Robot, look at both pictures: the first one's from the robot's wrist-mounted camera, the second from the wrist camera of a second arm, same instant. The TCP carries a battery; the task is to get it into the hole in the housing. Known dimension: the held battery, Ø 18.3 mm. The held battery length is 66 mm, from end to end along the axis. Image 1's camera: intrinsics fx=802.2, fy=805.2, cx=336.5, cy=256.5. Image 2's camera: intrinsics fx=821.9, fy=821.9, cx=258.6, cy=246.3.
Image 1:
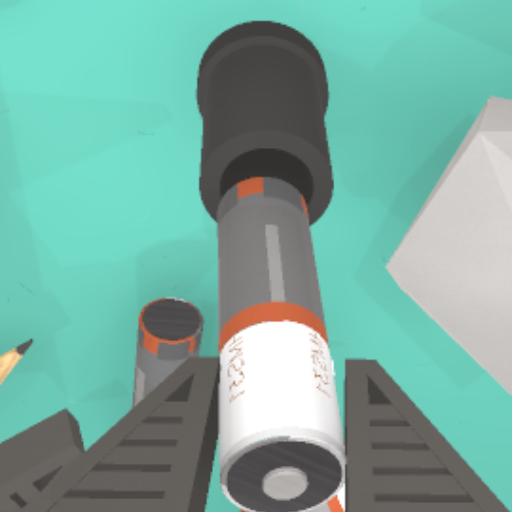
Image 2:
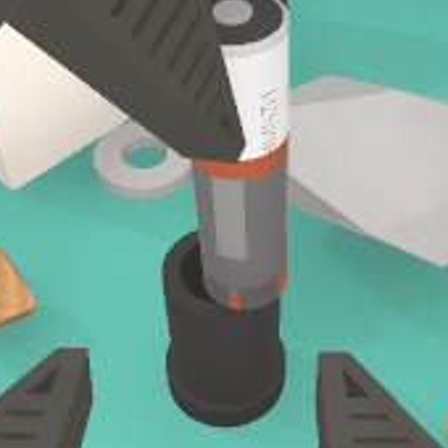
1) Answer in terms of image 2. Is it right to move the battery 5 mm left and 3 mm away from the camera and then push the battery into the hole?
Not yet. Tilt the battery's back end 2 deg towards the camera, pivoting on its tip. Then make that move, and guide it straight in.
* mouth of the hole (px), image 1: (266, 188)
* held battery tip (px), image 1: (262, 213)
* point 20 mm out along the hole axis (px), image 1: (269, 252)
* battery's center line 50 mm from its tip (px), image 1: (278, 399)
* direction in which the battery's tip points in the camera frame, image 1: [-0.12, -0.62, 0.78]
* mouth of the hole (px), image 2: (221, 269)
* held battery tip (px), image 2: (245, 278)
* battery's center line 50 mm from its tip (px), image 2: (236, 91)
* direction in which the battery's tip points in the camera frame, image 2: [0.02, 0.68, 0.73]
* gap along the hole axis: 1 mm
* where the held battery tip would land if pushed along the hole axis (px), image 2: (245, 279)
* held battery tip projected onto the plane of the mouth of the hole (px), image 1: (262, 212)
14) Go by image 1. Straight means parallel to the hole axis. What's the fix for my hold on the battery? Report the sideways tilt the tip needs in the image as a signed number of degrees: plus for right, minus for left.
2°
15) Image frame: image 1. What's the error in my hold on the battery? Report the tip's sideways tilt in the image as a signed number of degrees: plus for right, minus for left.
-2°
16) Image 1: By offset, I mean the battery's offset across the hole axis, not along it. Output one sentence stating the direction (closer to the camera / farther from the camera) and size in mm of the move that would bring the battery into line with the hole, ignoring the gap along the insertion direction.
Move it 6 mm closer to the camera.
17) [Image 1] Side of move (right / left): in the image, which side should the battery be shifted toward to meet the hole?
Right
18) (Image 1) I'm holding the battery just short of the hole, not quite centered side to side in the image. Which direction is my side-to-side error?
Leftward.
